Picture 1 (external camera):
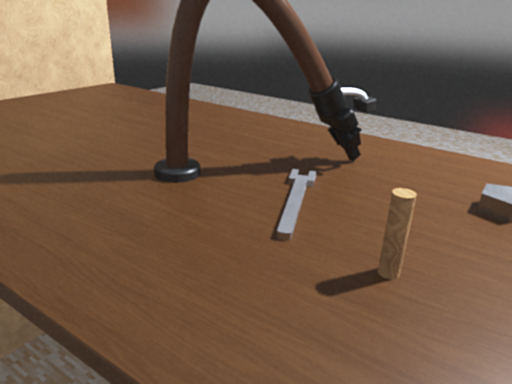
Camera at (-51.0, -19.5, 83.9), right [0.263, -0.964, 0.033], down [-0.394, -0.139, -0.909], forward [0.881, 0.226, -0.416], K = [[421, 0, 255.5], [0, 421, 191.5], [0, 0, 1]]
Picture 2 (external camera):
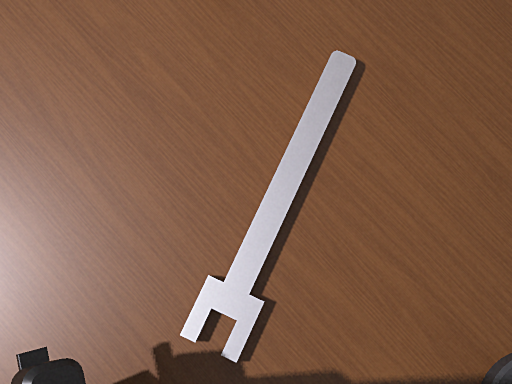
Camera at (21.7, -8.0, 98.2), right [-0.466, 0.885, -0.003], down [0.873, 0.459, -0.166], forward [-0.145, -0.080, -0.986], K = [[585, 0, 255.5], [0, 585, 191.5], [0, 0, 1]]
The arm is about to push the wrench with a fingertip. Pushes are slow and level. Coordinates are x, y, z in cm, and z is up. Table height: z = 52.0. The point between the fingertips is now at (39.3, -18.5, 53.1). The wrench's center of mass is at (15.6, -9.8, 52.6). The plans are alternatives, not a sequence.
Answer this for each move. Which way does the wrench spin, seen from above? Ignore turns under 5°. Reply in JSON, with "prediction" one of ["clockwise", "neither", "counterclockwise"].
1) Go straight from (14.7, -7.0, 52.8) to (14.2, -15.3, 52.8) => {"prediction": "counterclockwise"}
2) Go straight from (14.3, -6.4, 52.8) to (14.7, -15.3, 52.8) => {"prediction": "counterclockwise"}
